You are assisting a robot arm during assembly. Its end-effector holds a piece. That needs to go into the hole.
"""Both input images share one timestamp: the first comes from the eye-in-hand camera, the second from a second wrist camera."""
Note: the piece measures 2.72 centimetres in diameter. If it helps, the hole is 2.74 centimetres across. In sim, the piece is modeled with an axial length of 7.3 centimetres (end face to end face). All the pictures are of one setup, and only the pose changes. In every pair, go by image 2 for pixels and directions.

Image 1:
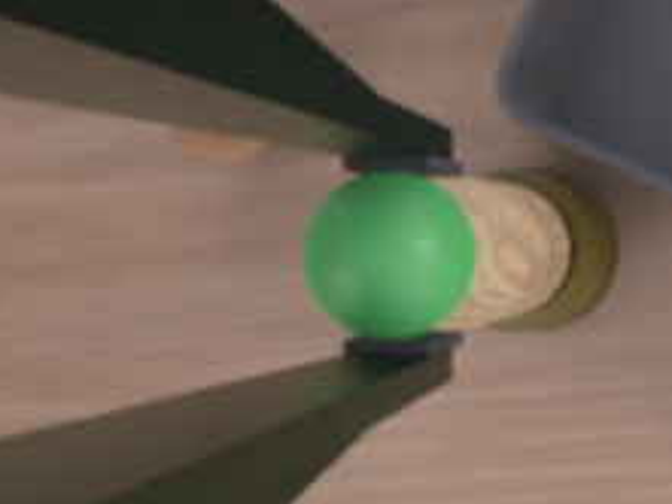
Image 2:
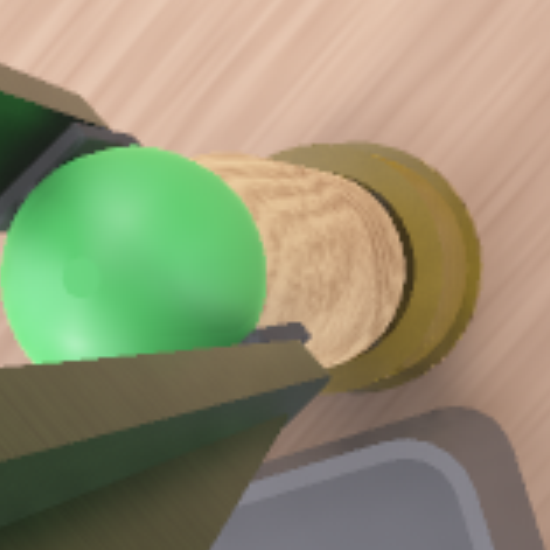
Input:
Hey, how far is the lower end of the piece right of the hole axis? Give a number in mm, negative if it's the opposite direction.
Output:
0.0

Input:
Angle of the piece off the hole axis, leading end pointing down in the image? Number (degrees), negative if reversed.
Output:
0

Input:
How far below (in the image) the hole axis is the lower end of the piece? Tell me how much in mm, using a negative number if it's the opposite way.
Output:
0.0
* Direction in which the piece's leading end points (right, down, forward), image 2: [0.15, 0.00, 0.99]

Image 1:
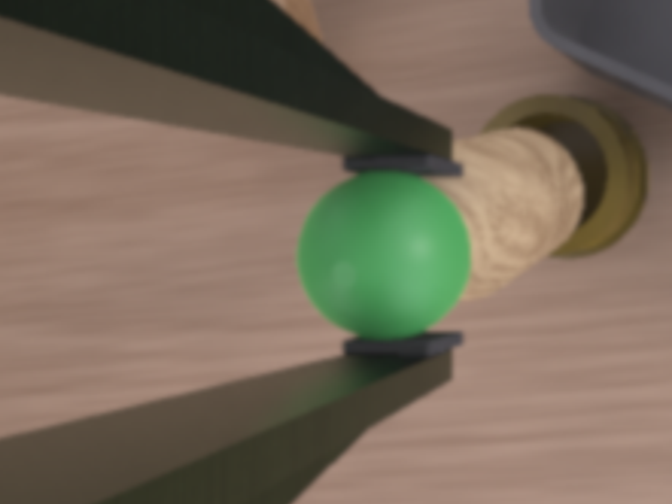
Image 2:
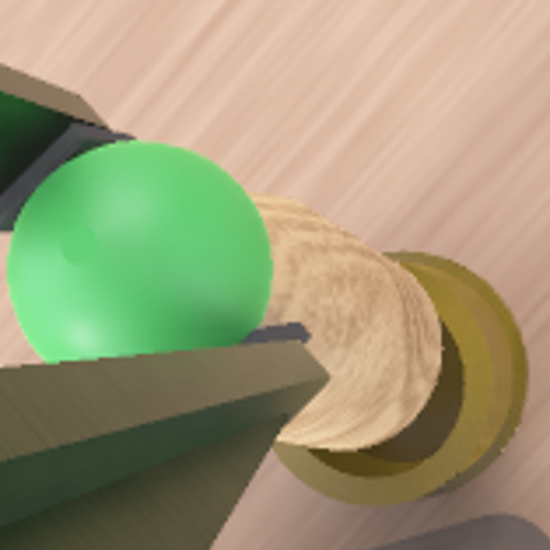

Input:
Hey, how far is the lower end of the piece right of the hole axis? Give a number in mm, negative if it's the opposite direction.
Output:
-0.7

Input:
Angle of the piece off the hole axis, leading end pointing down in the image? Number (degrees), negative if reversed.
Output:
+9

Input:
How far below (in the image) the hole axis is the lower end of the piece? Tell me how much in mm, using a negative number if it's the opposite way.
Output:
-5.0
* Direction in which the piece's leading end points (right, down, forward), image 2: [0.23, 0.19, 0.96]

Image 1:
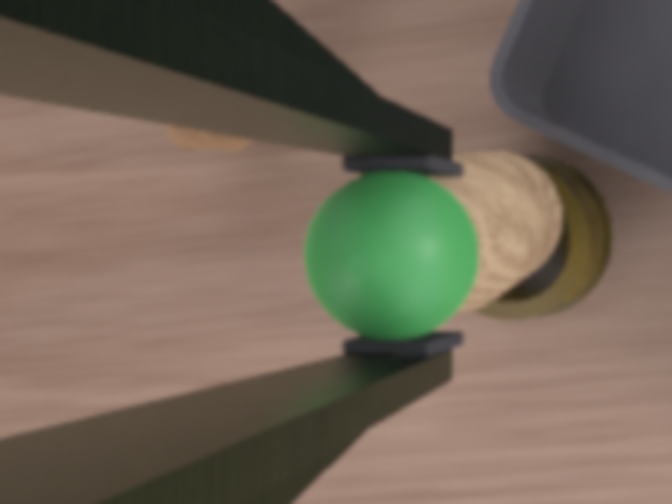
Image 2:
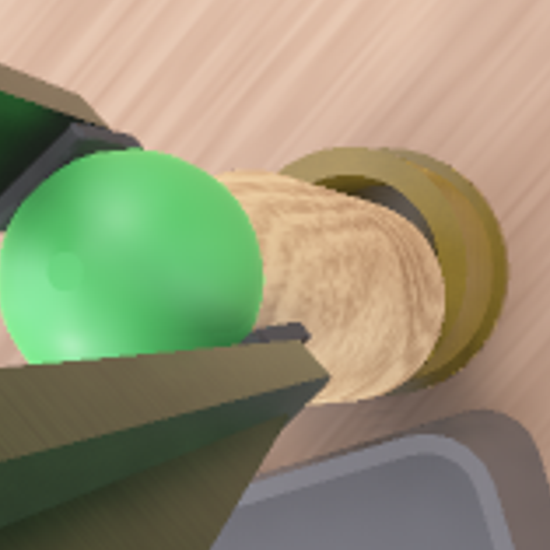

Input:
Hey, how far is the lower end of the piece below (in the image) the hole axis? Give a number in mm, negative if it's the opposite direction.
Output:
+4.4

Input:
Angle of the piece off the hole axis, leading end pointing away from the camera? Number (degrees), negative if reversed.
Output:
-4

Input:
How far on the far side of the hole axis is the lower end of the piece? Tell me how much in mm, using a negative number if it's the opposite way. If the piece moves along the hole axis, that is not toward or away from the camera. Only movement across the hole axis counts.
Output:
-3.6
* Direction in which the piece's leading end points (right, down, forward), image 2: [0.25, 0.06, 0.97]

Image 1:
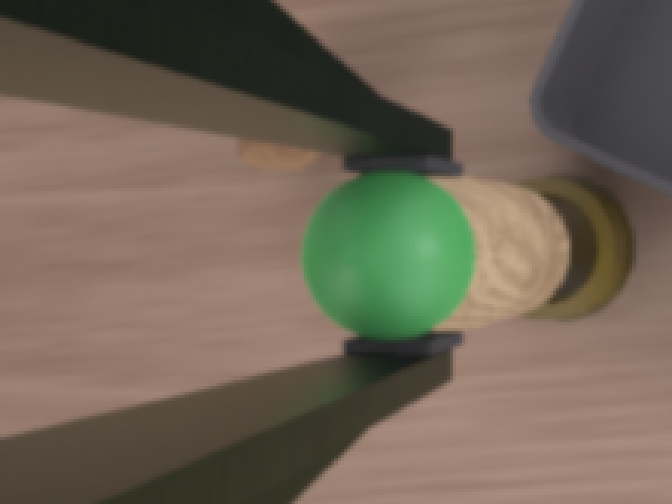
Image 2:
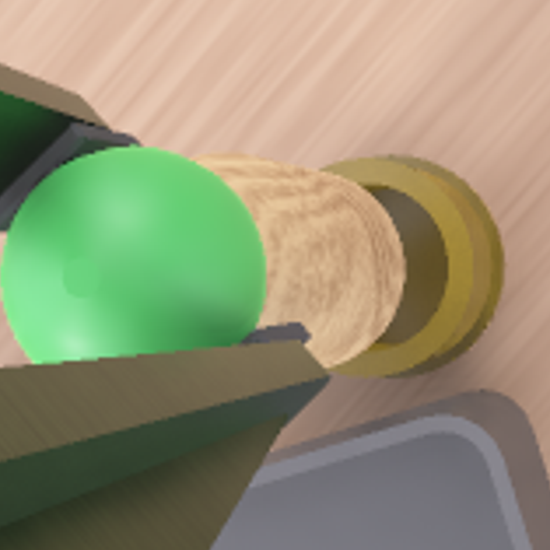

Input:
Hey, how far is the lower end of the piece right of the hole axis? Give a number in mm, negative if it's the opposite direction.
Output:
0.0

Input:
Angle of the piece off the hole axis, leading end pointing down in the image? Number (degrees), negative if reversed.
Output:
0

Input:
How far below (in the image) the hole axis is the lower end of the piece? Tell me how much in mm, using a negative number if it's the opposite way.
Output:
0.0
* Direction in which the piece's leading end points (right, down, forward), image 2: [0.15, 0.00, 0.99]

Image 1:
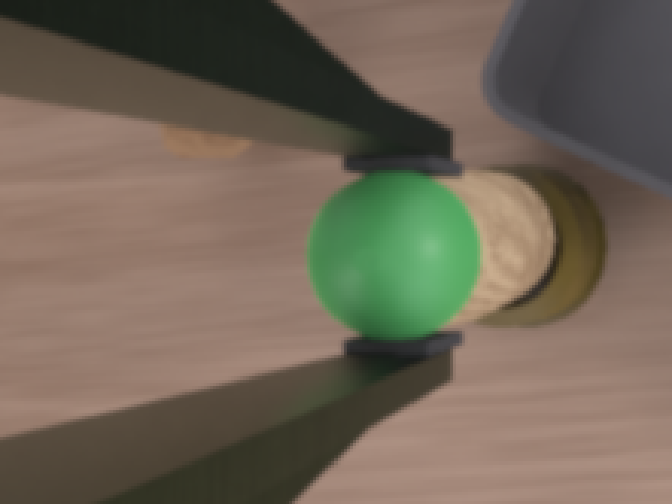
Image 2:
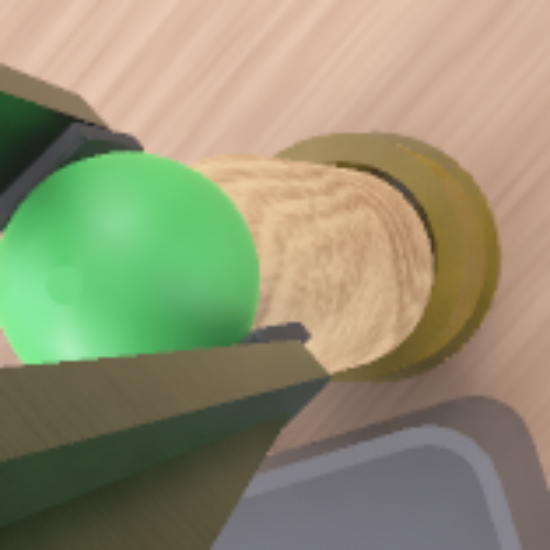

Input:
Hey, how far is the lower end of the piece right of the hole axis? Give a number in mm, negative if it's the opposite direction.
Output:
+1.3

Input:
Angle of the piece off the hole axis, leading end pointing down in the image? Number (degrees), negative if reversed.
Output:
-1

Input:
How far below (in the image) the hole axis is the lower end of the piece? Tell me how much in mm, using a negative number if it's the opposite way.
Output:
+1.4
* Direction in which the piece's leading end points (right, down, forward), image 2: [0.22, -0.01, 0.97]

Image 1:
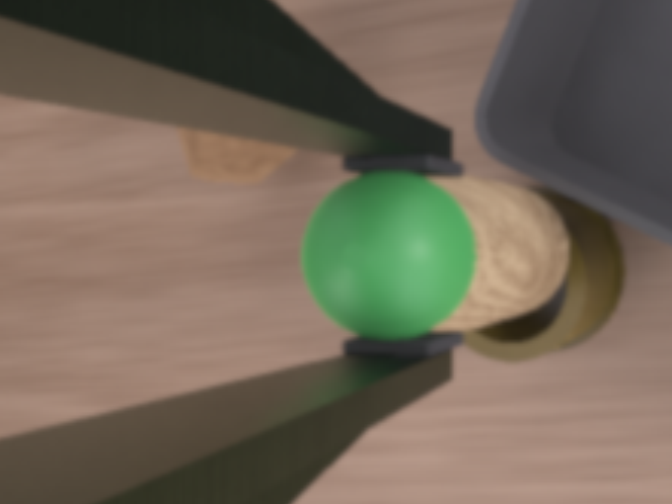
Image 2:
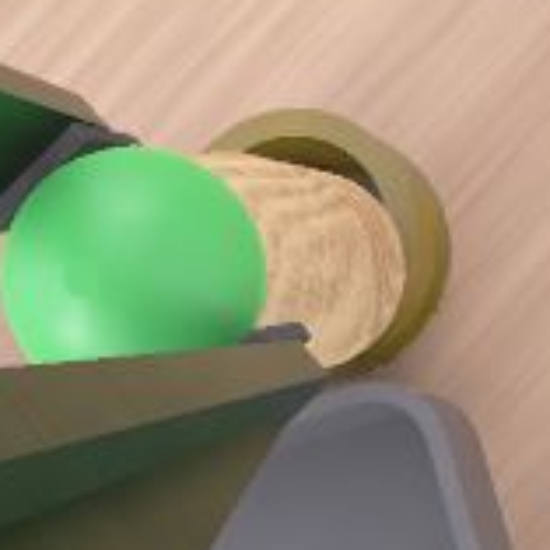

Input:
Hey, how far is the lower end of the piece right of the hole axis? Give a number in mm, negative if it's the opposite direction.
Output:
+3.5

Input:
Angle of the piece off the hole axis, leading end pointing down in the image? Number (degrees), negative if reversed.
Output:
-8

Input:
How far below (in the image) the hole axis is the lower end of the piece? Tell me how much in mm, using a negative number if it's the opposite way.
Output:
+6.1
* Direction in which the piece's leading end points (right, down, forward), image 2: [0.15, 0.00, 0.99]
